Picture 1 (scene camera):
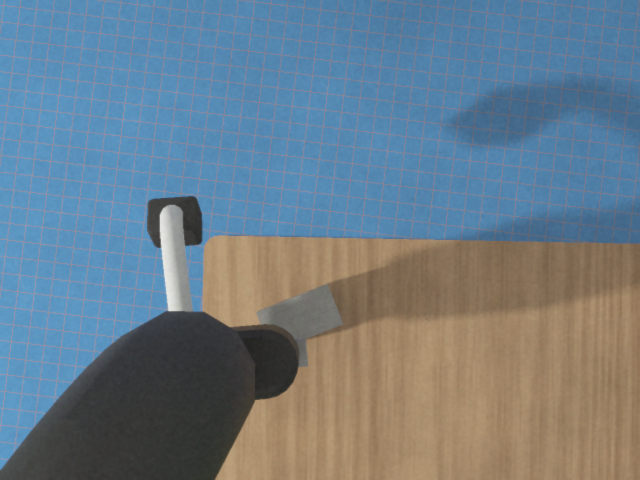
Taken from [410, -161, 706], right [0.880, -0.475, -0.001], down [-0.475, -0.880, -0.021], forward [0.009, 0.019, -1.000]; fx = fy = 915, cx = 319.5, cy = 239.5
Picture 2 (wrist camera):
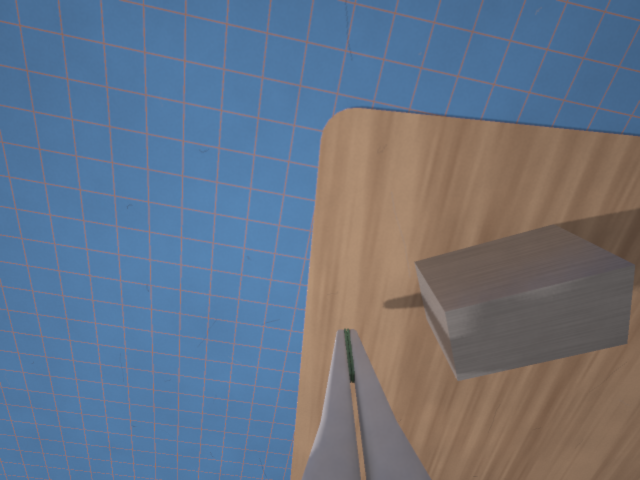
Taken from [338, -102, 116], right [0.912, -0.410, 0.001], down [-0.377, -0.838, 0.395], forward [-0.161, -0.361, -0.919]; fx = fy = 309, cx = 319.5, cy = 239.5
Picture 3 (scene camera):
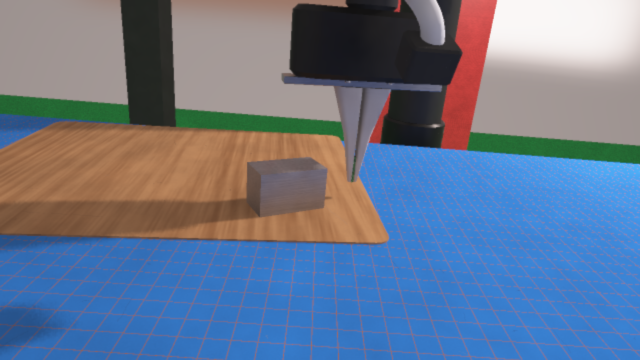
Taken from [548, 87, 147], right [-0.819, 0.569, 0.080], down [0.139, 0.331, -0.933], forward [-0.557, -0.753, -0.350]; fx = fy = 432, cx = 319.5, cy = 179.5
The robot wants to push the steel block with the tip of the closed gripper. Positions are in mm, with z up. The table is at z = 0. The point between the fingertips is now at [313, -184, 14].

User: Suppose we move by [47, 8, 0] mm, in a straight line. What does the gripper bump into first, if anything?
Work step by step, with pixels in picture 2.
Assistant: Path of the gripper's tip: [346, 332] to [452, 276]
Height above the table: 14 mm to 14 mm
After 30 mm, a finger hits the steel block at [449, 327].
Answer: The steel block
